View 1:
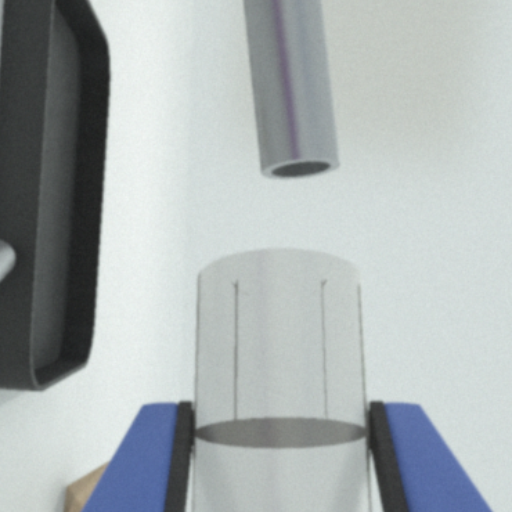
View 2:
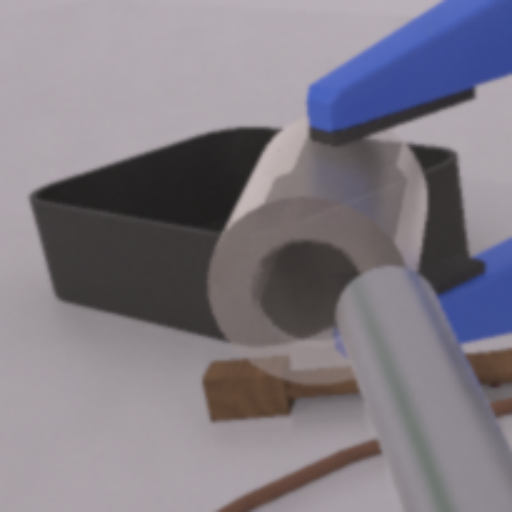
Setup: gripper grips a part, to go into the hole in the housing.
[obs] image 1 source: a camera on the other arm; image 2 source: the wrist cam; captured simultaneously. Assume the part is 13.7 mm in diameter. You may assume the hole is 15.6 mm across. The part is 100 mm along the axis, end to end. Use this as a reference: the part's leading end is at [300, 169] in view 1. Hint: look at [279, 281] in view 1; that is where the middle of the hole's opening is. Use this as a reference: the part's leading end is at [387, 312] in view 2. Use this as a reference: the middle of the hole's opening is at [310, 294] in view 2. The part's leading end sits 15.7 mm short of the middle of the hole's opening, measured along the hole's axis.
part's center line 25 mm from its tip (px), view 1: [285, 29]
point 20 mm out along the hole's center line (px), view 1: [277, 182]
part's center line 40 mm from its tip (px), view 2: [459, 482]
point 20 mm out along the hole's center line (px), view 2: [291, 353]
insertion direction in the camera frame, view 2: [-0.02, -0.50, 0.86]
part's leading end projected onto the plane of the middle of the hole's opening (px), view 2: [395, 268]
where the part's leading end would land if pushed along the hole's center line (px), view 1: [302, 253]
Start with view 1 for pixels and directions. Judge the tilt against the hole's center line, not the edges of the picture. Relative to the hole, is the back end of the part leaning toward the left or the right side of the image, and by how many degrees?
Toward the left side, 5 degrees
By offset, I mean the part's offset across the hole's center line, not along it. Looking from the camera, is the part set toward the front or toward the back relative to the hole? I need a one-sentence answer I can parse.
It is set toward the front.
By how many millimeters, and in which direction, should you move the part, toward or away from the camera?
12 mm away from the camera
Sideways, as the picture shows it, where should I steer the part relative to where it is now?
Further left
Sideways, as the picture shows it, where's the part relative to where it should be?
Too far right
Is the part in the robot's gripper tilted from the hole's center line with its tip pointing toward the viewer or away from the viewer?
away
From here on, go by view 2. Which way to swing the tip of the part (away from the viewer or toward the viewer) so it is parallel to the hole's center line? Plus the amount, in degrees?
away, 1 degree
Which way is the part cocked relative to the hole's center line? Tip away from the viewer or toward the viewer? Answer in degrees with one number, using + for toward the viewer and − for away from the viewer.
+1
